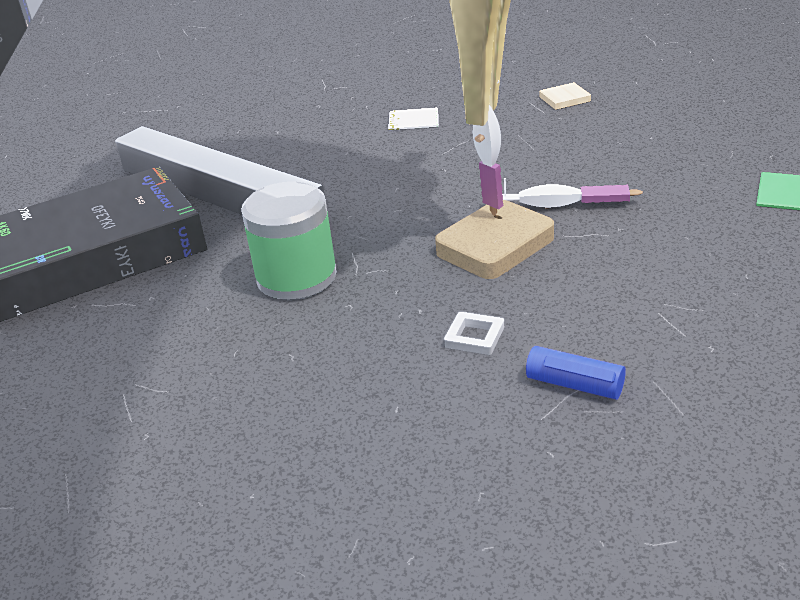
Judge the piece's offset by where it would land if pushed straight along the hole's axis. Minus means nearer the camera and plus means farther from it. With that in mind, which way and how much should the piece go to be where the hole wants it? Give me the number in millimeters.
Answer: -1.7 mm

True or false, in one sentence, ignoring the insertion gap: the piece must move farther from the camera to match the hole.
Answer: False, it must not move farther from the camera.

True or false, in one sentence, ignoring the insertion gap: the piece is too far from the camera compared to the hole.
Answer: True, it is too far from the camera.

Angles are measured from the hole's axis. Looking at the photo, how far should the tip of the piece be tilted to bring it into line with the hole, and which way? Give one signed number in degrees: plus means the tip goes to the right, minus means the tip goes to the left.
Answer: -2°

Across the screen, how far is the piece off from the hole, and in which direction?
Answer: 1.9 mm to the left

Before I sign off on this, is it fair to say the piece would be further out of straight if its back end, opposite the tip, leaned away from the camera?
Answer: No

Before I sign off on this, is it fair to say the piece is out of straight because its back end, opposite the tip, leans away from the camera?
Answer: No
